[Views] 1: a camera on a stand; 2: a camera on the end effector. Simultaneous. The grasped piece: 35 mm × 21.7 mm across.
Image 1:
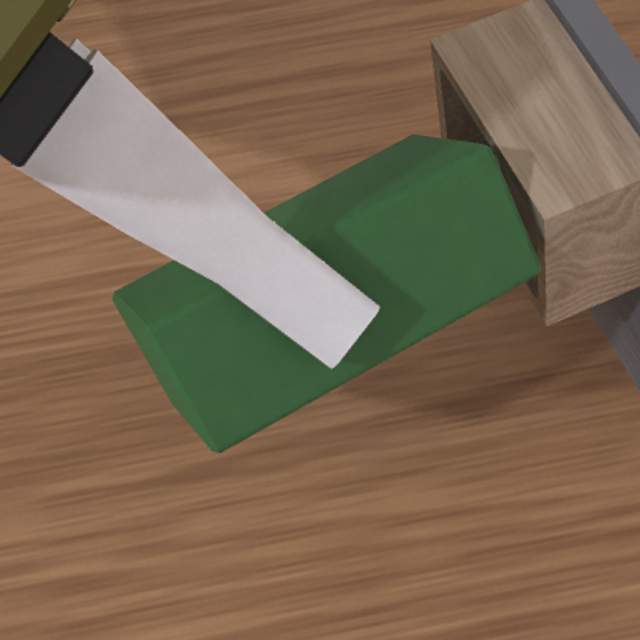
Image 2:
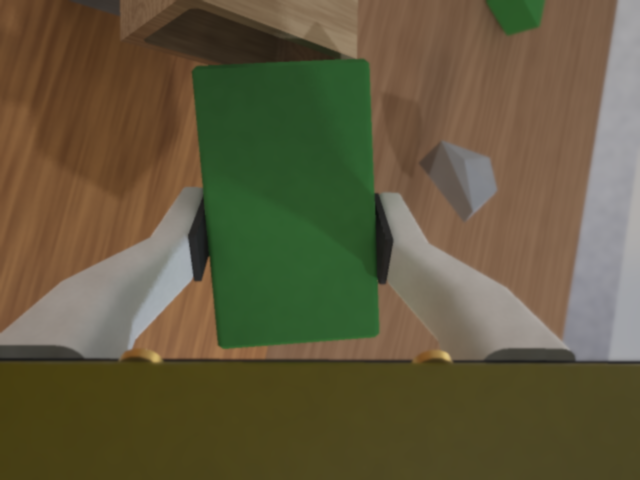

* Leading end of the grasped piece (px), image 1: (477, 199)
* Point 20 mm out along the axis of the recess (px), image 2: (243, 143)

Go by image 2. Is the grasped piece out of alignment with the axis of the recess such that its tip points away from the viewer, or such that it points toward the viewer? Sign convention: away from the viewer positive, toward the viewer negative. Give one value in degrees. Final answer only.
-4.6

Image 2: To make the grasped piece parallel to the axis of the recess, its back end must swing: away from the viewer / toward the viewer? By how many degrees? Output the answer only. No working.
4.6° toward
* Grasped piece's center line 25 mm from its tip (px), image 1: (343, 271)
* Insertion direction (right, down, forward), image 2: [0.02, -1.00, -0.06]
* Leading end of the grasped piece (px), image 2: (282, 73)

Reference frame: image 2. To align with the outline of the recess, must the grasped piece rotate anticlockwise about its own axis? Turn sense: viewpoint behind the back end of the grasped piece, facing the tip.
No

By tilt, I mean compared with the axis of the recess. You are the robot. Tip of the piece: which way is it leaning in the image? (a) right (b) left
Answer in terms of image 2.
b

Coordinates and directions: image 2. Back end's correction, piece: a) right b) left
b
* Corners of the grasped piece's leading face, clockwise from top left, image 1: (418, 136), (491, 147), (541, 267), (465, 243)
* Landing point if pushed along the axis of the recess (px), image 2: (282, 51)
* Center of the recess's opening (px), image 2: (243, 50)
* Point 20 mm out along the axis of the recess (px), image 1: (380, 230)
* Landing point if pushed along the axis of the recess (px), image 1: (503, 188)
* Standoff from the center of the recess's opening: 4.8 mm
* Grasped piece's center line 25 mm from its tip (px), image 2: (289, 189)
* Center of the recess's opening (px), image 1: (489, 185)

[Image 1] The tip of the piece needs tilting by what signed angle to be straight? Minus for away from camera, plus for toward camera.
+3.3°

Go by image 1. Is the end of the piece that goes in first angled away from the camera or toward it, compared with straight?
away
